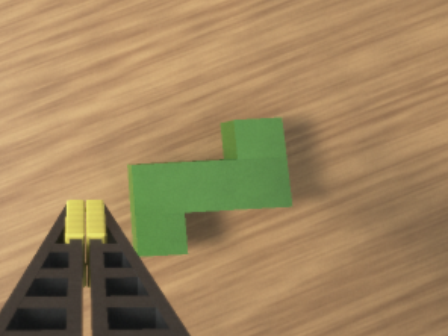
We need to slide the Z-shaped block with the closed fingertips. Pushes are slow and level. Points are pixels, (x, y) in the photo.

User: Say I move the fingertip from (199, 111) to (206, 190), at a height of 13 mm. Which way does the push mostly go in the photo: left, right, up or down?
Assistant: down

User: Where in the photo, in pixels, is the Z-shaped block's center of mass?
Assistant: (205, 184)

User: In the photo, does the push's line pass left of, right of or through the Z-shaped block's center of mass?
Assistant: Through it

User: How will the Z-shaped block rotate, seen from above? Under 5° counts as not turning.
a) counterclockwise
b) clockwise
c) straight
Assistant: c
